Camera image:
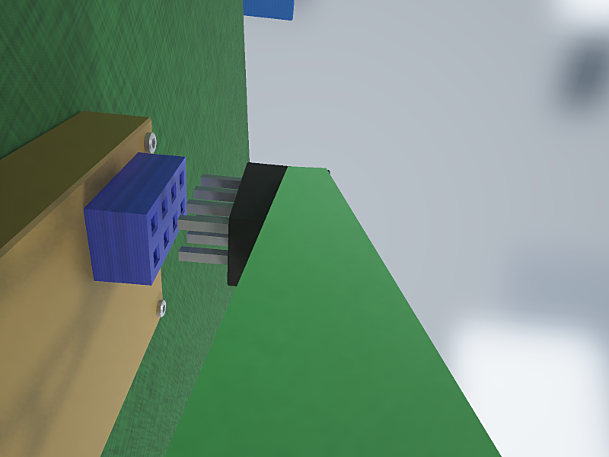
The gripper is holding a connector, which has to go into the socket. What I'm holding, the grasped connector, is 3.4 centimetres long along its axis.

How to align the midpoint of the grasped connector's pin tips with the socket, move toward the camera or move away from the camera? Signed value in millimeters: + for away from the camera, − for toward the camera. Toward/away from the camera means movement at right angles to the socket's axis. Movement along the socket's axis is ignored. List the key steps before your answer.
Leading end at [191, 213], socket at [170, 215]
Gap along the axis ≈ 4.6 mm
Pushed straight in, it lands at [172, 212]
Its miss has a component of 2.2 px away from the camera
Scale that way ≈ 1.03 px/mm
Offset = 2.2 / 1.03 = 2.1 mm
Answer: -2.1

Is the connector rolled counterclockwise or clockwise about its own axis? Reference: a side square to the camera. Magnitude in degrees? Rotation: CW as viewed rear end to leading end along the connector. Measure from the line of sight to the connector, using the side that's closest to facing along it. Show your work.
Across its leading end, its midline runs from [191, 194] to [191, 232]
Square to the camera, that would run from [193, 192] to [189, 234]
So it's rolled about 28° counterclockwise
Answer: Counterclockwise, 28°

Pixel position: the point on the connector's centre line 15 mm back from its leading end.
[252, 219]

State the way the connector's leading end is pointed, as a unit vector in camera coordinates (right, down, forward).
[-0.99, -0.09, -0.05]

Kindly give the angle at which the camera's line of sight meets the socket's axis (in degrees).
76°

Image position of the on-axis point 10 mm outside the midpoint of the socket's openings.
[212, 218]
